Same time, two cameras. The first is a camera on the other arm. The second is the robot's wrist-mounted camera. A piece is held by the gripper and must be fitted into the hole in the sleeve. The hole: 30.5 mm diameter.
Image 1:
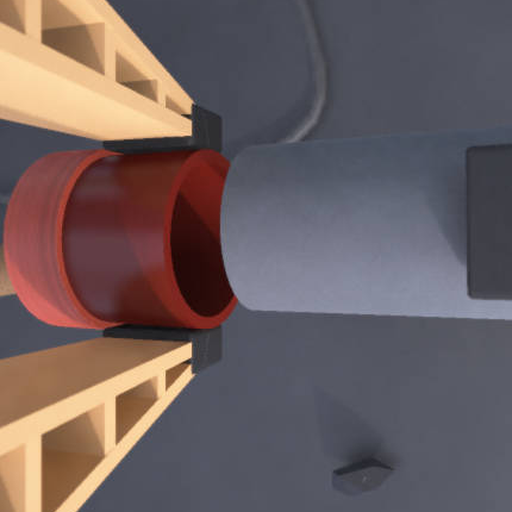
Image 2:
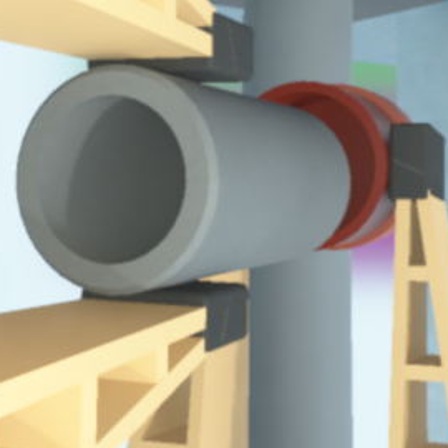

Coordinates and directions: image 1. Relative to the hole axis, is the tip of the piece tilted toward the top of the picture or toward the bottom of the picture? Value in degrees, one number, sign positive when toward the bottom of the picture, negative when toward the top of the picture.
1
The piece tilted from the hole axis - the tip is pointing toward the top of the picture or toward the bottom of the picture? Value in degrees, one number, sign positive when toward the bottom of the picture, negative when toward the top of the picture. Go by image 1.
1
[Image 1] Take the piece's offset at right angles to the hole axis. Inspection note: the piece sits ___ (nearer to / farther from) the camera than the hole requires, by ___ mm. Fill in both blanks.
Nearer to, 3.3 mm
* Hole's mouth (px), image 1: [211, 239]
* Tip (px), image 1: [257, 228]
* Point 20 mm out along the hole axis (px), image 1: [308, 239]
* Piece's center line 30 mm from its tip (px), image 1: [424, 224]
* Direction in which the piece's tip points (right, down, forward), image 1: [-0.91, 0.01, 0.42]
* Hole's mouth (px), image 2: [302, 166]
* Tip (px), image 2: [275, 183]
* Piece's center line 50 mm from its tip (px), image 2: [153, 180]
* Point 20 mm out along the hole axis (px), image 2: [269, 165]
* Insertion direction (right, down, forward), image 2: [0.32, 0.01, 0.95]
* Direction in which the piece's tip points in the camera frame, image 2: [0.33, 0.02, 0.94]
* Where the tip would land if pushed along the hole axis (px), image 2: [293, 182]
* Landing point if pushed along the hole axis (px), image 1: [203, 228]
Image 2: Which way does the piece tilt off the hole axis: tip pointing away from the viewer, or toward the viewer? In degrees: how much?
Toward, 1 degree
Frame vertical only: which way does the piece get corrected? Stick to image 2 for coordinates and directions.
Toward the top
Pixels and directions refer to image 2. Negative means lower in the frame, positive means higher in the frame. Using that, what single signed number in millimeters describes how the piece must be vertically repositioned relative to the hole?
+3.3 mm
